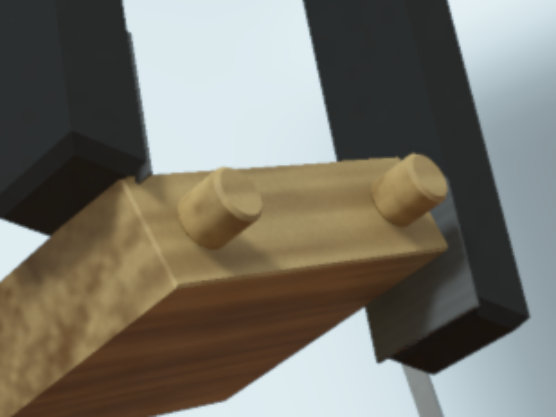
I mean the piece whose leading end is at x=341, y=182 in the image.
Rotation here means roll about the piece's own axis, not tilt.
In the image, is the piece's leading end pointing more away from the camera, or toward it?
toward

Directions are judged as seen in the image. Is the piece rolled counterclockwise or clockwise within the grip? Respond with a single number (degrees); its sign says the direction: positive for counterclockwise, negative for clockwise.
23
